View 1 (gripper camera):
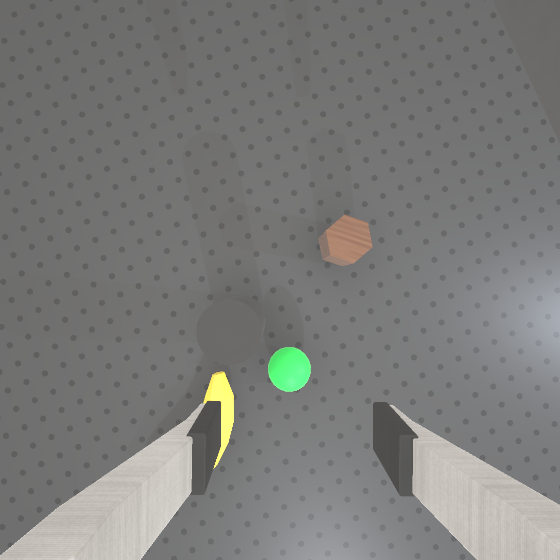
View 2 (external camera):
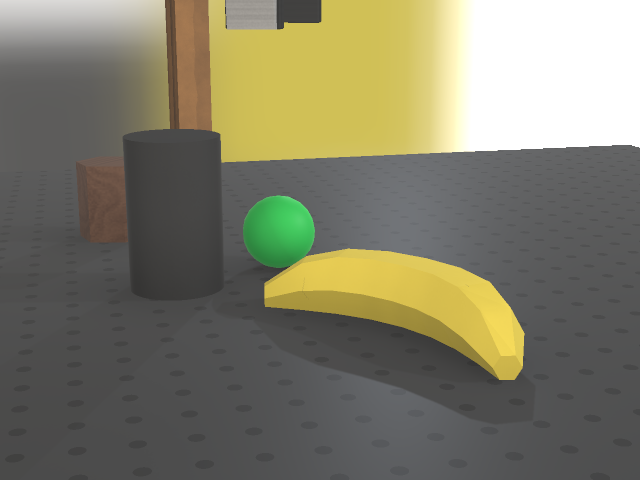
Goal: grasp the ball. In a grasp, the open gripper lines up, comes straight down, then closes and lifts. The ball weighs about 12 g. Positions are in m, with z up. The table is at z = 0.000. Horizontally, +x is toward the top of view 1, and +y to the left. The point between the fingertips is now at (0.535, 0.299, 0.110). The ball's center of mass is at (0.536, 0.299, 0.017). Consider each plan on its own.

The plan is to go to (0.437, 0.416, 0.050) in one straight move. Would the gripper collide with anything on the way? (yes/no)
no

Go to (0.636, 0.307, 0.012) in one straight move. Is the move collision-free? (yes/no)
no

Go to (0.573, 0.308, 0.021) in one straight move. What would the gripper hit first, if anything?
The cylinder

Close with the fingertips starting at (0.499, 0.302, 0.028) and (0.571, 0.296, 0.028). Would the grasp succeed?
No.

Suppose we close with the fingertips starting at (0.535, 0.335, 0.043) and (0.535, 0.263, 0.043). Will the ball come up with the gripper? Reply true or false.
false

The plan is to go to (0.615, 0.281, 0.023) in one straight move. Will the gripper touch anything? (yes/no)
yes

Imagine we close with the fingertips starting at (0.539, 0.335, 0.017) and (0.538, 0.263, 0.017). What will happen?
It's held firmly, and lifts cleanly.

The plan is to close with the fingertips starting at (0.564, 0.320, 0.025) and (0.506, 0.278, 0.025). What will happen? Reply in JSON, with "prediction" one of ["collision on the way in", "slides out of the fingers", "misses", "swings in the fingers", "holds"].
{"prediction": "collision on the way in"}
